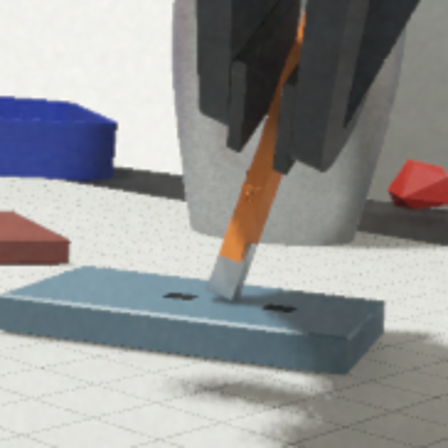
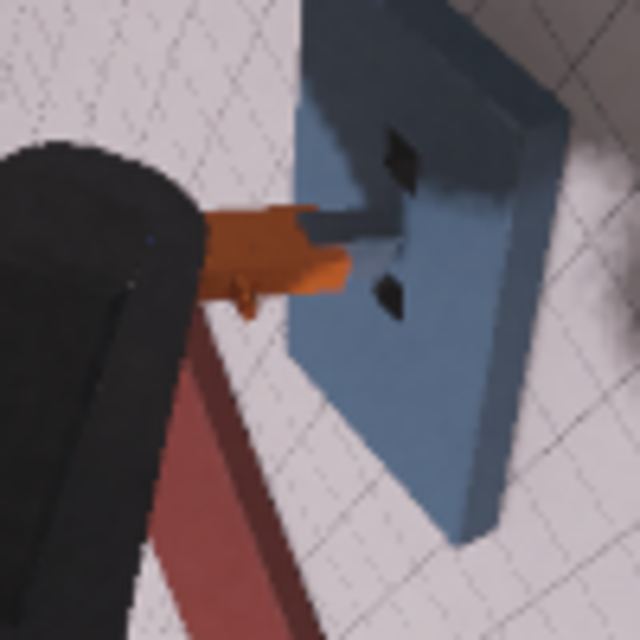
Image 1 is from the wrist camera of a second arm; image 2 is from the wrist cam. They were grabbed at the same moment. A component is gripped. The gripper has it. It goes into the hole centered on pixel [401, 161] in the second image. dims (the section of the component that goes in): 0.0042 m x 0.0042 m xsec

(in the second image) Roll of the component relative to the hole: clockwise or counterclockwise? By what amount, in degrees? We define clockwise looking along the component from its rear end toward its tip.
Hard to tell from this view: probably between 13° clockwise and 20° counterclockwise. I'd look again from closer, or from another side.

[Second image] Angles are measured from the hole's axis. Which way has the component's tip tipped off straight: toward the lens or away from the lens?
Away from the lens, by 4°.

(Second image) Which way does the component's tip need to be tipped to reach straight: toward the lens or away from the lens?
Toward the lens, by 4°.

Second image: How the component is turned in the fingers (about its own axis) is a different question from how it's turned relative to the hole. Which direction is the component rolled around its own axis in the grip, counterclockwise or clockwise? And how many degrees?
Unclear from this view: probably between 13° clockwise and 21° counterclockwise. A closer look or another angle would help.

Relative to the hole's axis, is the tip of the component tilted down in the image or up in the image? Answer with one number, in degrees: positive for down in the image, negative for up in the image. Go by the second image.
16

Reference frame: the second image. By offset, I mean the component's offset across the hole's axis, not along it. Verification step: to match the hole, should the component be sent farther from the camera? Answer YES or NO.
NO

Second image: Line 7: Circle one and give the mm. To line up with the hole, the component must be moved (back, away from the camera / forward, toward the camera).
Forward, toward the camera, 6.7 mm
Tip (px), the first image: [222, 295]
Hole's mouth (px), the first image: [279, 308]
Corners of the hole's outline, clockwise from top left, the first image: [260, 309], [268, 304], [298, 307], [290, 313]
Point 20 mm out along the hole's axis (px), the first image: [290, 169]
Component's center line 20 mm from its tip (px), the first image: [268, 164]
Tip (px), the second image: [383, 242]
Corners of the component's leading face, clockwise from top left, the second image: [379, 207], [401, 238], [387, 276], [366, 245]
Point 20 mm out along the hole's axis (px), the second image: [190, 244]
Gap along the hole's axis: 0.9 mm
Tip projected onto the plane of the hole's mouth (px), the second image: [391, 238]
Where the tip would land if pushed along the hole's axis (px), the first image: [221, 301]
